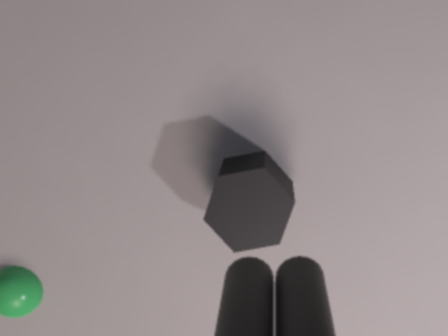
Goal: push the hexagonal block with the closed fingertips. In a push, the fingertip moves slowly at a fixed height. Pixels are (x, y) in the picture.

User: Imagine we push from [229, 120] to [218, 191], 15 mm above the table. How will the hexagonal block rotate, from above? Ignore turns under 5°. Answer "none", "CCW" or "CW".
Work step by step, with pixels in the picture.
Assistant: In the picture, it goes mostly down.
The center of mass is at [250, 199].
The push's line passes left of the center of mass.
Pushing down, left of the center of mass, turns it counterclockwise.
Answer: CCW
